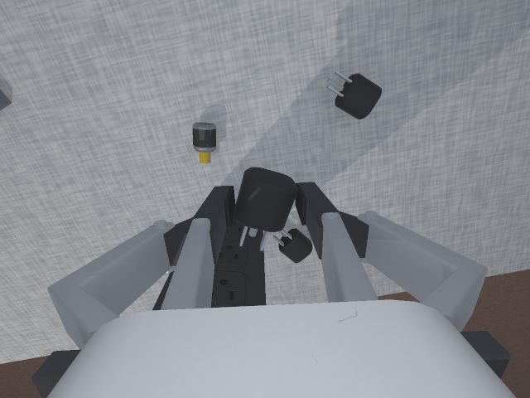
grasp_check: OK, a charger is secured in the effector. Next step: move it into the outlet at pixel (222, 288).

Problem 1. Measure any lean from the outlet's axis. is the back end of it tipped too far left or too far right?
right

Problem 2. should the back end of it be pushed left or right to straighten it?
left

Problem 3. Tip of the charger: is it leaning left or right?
Left.

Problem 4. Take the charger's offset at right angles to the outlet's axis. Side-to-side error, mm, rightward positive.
16 mm

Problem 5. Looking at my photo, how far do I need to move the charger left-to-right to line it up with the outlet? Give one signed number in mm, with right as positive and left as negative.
-16 mm

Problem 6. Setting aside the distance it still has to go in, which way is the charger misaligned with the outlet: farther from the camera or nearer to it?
Farther

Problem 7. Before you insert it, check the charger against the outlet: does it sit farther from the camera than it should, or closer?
Farther

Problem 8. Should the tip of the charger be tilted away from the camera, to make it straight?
No
